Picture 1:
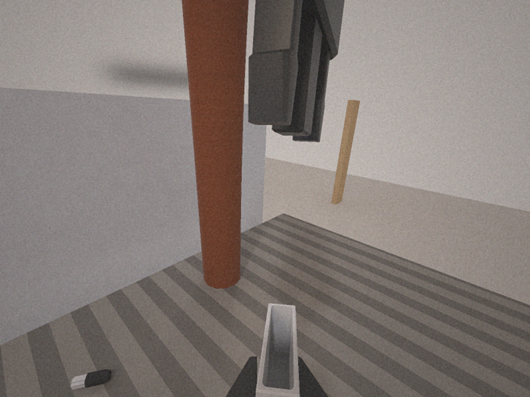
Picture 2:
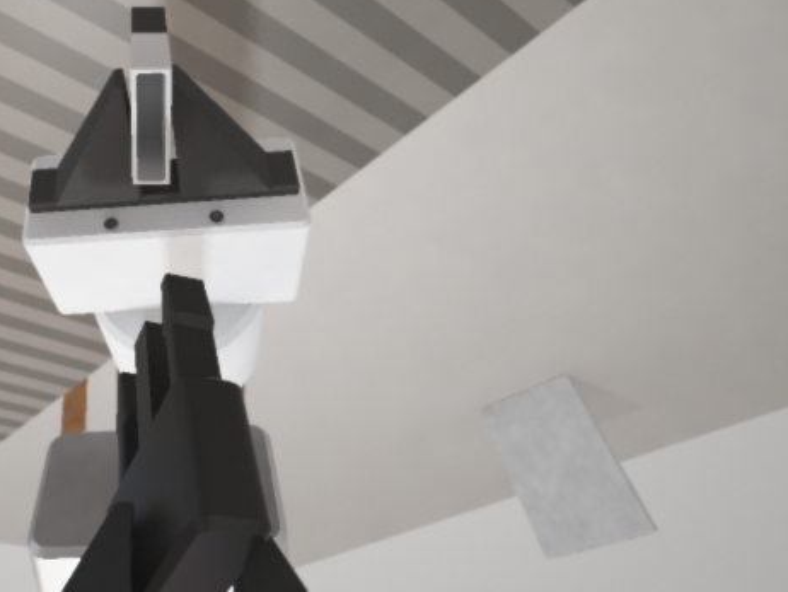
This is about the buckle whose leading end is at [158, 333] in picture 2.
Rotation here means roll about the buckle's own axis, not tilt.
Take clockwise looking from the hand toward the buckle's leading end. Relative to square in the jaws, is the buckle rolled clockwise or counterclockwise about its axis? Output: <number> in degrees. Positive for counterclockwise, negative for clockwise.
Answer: -18
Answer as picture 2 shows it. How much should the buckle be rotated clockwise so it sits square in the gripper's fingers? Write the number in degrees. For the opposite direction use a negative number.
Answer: -18
